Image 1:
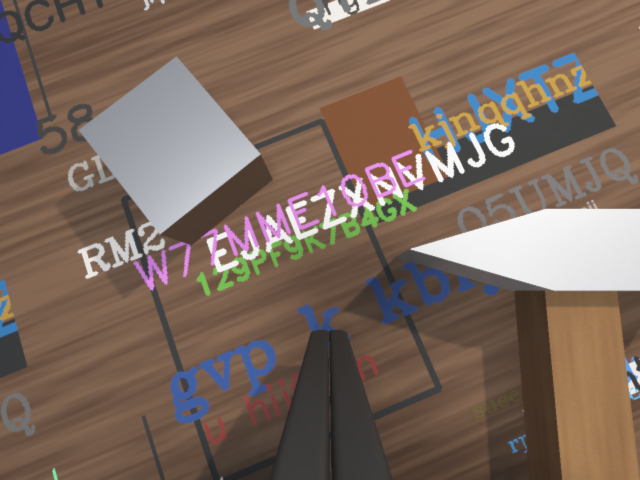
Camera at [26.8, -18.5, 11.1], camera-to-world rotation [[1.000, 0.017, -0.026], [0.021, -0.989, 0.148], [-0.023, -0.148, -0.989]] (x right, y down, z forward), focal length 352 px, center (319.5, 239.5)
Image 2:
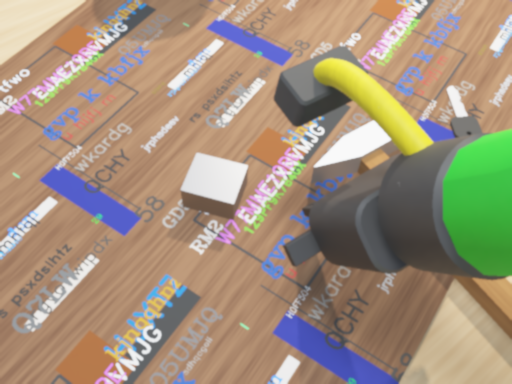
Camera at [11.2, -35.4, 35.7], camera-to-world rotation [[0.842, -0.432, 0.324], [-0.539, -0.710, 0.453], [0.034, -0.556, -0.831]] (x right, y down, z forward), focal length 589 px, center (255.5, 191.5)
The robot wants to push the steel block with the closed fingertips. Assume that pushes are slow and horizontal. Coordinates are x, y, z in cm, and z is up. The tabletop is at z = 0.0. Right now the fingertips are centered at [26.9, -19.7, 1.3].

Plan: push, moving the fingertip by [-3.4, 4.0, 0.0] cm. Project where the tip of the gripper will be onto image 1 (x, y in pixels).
[211, 192]

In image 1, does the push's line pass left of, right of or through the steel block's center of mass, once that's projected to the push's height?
Through it

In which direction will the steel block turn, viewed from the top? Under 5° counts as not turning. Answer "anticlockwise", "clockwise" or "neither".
neither
